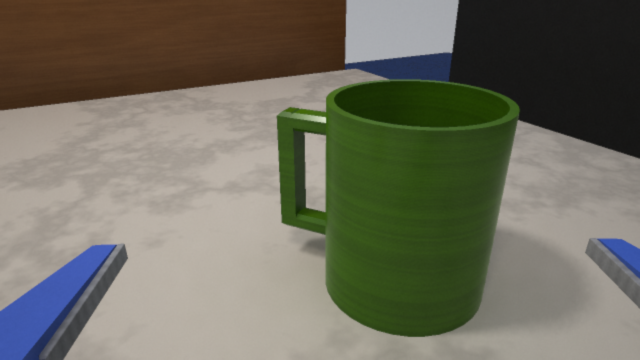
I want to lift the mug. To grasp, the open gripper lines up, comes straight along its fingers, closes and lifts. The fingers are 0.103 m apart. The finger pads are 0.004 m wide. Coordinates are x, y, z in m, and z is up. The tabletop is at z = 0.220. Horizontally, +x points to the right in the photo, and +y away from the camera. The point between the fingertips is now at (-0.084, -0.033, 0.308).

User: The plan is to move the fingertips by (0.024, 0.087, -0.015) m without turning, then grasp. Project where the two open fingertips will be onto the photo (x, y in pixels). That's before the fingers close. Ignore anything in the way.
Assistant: (274, 159) and (519, 157)

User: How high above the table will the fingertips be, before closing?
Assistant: 0.073 m

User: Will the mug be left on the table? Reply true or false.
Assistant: false
